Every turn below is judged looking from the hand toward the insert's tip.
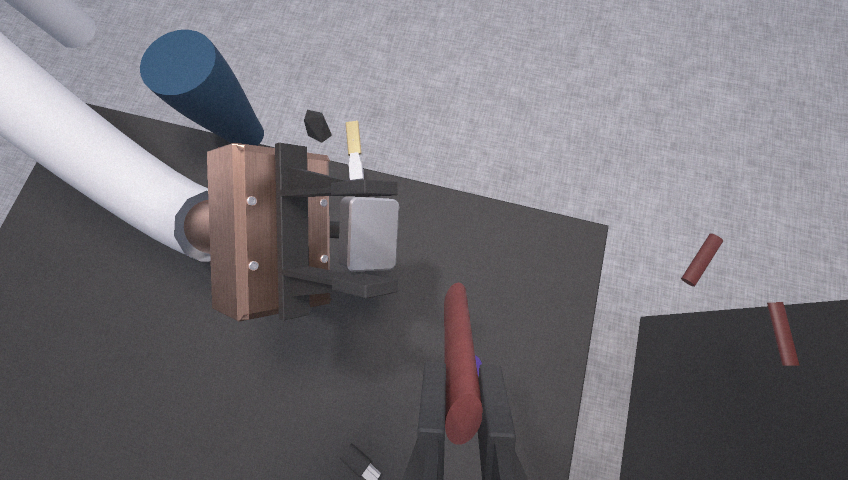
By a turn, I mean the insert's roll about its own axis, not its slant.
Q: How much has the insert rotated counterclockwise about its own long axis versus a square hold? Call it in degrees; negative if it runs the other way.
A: -12

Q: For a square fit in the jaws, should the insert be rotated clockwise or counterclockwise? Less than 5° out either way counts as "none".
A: counterclockwise
